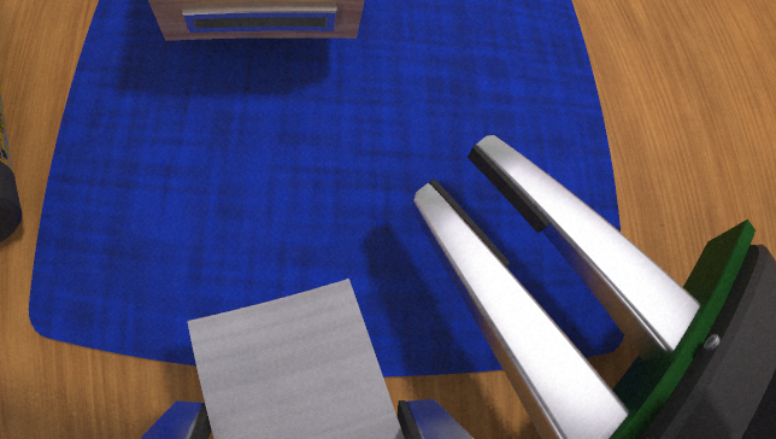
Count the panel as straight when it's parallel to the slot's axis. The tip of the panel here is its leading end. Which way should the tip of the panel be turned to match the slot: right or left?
Right
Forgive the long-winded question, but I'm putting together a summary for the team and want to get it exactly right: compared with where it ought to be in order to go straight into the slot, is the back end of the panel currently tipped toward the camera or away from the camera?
Toward
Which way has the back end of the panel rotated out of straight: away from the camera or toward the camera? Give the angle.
Toward the camera, 16°
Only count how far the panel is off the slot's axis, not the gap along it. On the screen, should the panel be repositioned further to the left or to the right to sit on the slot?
It should be repositioned further to the left.
